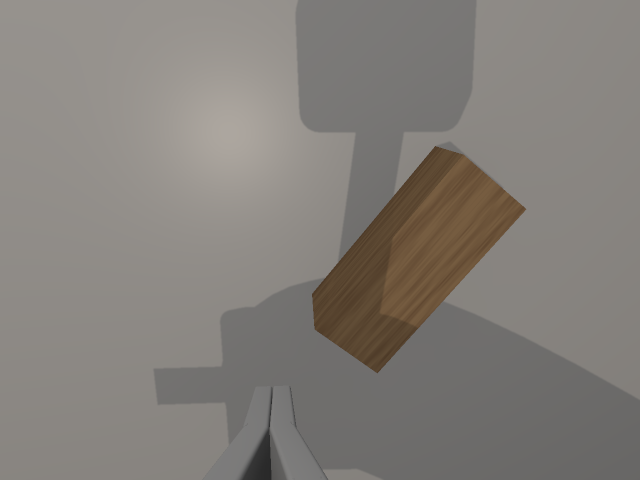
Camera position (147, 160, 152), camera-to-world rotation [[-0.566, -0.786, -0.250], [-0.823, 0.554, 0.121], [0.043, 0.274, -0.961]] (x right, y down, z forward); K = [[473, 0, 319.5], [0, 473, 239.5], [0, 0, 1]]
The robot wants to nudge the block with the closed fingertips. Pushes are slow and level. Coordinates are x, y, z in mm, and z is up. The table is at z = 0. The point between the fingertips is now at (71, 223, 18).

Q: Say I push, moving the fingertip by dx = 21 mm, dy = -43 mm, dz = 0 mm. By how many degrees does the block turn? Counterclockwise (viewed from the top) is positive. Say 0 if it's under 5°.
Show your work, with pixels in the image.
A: The push goes from (274, 418) to (348, 300).
In the image, it goes mostly up.
The center of mass is at (407, 256). Projected to the push's height, it's at (410, 261).
The push's line passes left of the center of mass.
Pushing up, left of the center of mass, turns it clockwise.
Answer: -14

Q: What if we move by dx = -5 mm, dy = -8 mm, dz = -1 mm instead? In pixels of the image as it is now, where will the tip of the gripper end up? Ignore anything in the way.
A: (302, 415)
